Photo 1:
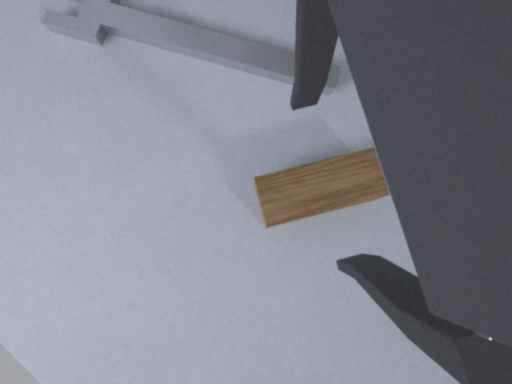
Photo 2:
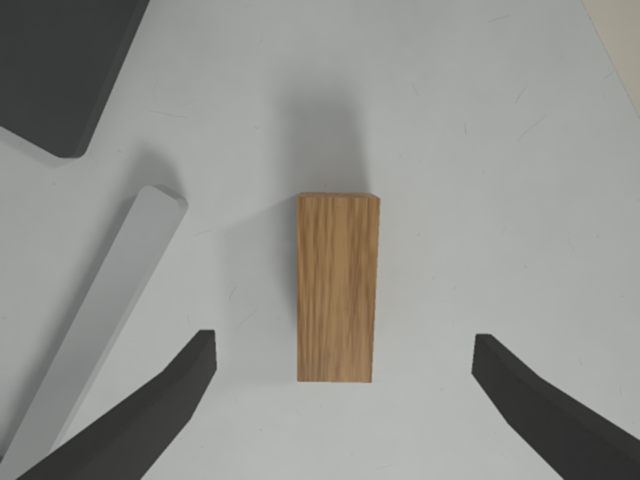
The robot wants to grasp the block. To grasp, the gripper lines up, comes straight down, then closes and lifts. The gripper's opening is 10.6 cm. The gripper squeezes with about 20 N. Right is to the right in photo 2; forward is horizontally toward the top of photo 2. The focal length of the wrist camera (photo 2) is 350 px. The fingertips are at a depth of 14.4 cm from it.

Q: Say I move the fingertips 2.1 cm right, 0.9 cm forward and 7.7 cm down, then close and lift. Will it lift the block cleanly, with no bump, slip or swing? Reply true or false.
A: true

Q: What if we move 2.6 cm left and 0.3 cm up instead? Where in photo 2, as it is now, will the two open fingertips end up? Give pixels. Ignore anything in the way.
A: [150, 353] and [412, 357]

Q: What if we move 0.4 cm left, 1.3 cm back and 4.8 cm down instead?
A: [235, 327] and [427, 329]

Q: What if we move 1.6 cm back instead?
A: [218, 385] and [469, 388]

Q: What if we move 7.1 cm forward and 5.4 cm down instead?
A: [238, 172] and [441, 175]

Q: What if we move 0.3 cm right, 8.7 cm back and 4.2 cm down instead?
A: [252, 449] and [434, 453]

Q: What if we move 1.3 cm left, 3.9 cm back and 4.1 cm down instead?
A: [219, 377] and [412, 380]

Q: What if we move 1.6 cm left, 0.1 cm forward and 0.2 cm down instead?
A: [178, 344] and [432, 348]
